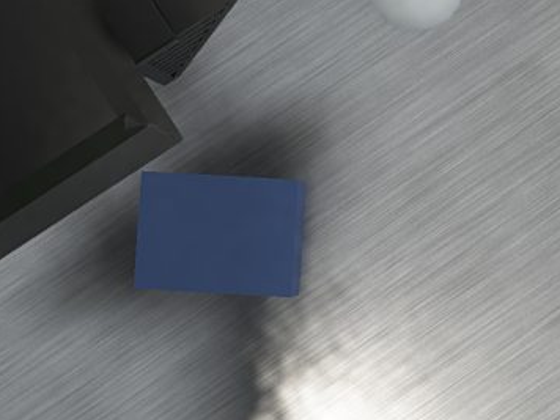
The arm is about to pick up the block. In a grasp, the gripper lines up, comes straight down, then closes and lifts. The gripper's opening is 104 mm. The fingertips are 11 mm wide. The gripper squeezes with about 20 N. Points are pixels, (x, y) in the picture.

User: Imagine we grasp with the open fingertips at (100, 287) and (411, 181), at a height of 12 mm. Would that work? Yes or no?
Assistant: Yes
